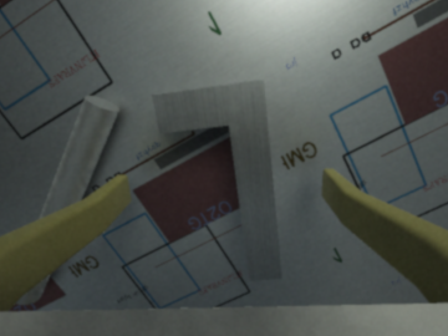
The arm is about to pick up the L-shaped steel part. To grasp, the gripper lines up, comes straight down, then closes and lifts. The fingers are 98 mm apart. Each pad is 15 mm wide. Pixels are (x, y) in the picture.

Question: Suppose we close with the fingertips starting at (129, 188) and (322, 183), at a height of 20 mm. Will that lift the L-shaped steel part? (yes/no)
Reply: yes
